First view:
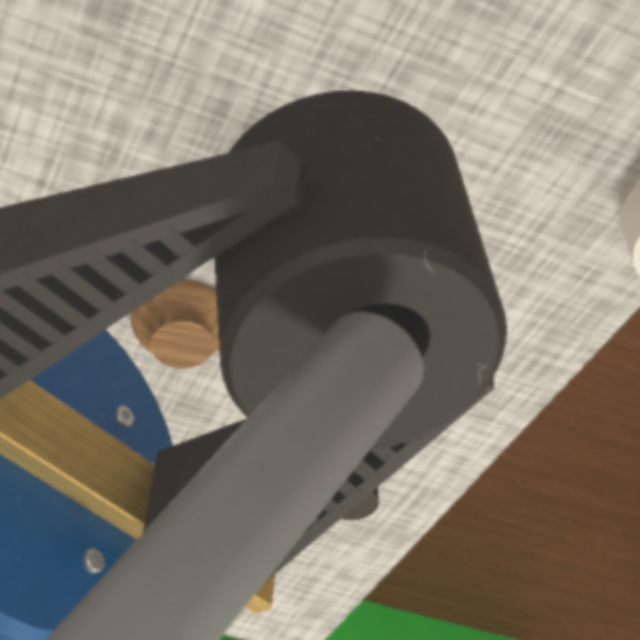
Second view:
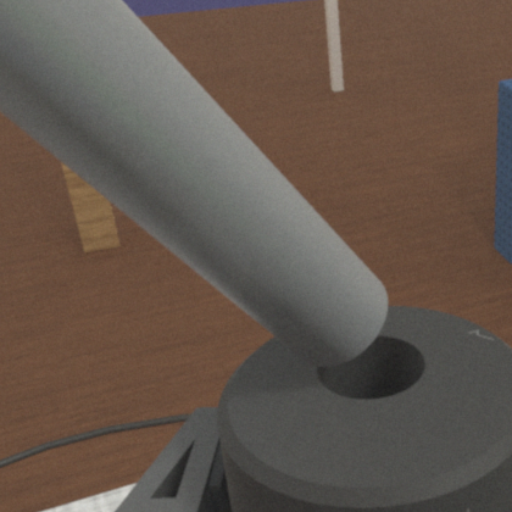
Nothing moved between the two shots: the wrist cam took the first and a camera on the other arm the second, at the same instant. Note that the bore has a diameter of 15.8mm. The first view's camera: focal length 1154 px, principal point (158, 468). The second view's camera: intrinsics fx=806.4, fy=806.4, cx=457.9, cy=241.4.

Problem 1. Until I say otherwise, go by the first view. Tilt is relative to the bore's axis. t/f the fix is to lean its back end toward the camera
false
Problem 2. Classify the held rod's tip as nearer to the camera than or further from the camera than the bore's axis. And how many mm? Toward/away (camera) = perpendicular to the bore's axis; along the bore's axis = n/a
Nearer, 4 mm
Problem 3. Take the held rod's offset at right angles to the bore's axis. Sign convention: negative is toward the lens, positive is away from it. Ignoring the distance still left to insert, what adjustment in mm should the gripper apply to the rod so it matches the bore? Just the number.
4
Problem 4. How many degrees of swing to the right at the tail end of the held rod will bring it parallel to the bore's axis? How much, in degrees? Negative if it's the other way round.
33
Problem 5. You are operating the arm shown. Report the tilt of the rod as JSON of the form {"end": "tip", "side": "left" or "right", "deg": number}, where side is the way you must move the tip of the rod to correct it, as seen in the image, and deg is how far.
{"end": "tip", "side": "left", "deg": 33}
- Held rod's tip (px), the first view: (374, 357)
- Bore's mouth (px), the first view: (378, 343)
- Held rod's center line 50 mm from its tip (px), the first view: (186, 578)
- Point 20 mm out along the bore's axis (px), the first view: (396, 436)
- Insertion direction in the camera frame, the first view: [0.00, -0.74, 0.67]
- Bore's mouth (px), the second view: (371, 365)
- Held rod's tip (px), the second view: (339, 317)
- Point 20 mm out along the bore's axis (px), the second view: (363, 244)
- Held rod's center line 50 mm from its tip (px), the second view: (80, 72)
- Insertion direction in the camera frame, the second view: [0.00, 0.89, 0.45]
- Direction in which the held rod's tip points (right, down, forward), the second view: [0.40, 0.55, 0.73]
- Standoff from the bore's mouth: 8 mm
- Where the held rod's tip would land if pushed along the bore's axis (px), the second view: (343, 361)
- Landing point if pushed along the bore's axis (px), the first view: (368, 323)
